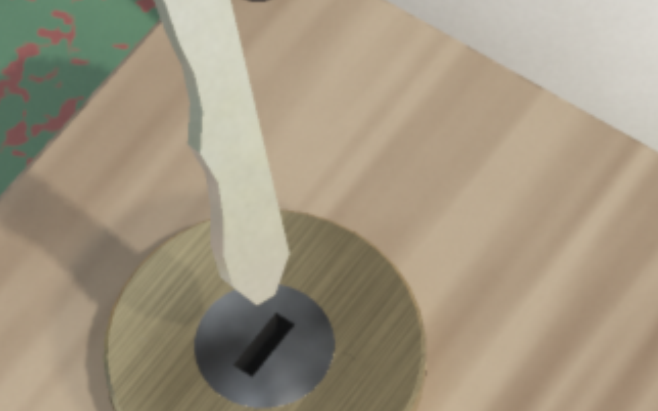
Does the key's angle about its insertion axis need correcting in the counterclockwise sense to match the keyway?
Yes.
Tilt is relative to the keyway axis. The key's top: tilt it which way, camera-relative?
Toward the camera.
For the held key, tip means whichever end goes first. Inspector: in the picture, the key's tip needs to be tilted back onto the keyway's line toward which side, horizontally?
Left
